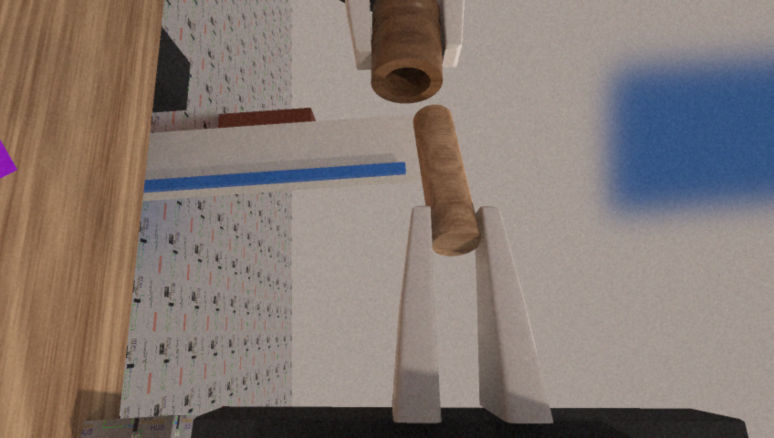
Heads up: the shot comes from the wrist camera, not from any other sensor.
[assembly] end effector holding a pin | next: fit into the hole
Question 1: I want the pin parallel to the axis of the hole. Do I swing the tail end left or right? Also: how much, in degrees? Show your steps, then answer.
Leading end at (432,120)
30 mm back along its center line: (445,187)
If it were straight, that would be at (435,202)
The difference has a component of 9.6 px right
At about 3.24 px/mm, that's 9.6 / 3.24 = 3.0 mm
Its tail end leans asin(3.0 / 30) = 6° that way, so its leading end points left
Answer: Left, 6°

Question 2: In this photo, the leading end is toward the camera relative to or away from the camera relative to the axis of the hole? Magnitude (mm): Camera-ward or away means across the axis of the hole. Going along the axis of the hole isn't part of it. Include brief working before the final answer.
Leading end at (432,120), hole at (406,83)
Gap along the axis ≈ 2.3 mm
Pushed straight in, it lands at (432,114)
Its miss has a component of 32.4 px away from the camera
Scale that way ≈ 1.78 px/mm
Offset = 32.4 / 1.78 = 18.2 mm
Answer: Away, 18.2 mm

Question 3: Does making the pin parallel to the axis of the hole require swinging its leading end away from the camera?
No
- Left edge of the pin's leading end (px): (412,122)
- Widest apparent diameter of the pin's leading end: 39 px
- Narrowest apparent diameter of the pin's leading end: 30 px
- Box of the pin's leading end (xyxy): [413, 104, 451, 134]
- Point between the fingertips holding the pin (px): (452,211)
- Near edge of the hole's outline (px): (405,67)
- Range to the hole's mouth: 12.6 cm
